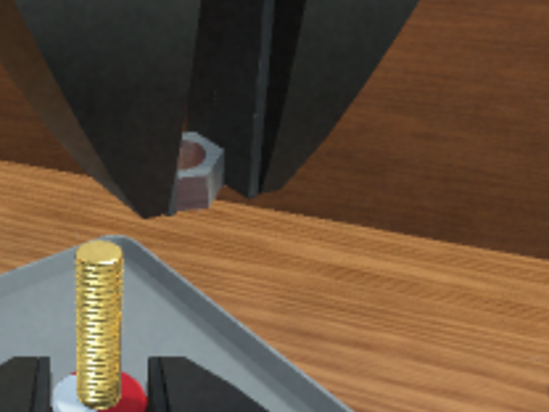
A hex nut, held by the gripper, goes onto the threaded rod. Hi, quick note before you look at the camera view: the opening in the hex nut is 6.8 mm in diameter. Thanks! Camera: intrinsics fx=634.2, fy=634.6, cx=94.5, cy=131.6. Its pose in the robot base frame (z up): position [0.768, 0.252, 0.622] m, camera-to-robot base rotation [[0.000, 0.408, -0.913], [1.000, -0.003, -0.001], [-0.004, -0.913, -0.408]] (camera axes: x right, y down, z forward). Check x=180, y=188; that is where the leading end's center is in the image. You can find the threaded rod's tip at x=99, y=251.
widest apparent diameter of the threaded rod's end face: 47 px
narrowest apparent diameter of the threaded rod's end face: 23 px
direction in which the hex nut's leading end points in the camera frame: [0.12, 0.85, 0.51]
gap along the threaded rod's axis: 7 mm
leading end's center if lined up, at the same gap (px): x=99, y=202
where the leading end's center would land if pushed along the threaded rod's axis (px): x=177, y=235

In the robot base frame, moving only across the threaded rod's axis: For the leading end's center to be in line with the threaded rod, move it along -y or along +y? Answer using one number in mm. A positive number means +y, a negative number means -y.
-10

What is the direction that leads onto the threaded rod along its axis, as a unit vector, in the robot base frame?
[0.10, 0.00, -0.99]

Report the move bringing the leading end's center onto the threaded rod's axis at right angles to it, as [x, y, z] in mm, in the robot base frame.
[4.0, -10.1, 0.4]

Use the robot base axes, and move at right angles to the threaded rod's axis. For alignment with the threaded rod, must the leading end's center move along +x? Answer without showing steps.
yes

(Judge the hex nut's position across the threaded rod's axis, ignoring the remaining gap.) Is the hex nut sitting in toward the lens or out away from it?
out

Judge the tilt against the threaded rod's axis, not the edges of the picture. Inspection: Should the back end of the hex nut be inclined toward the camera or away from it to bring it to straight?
The back end should be inclined 13° away from the camera.

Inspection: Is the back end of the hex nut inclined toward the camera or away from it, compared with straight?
The back end is inclined 13° toward the camera.
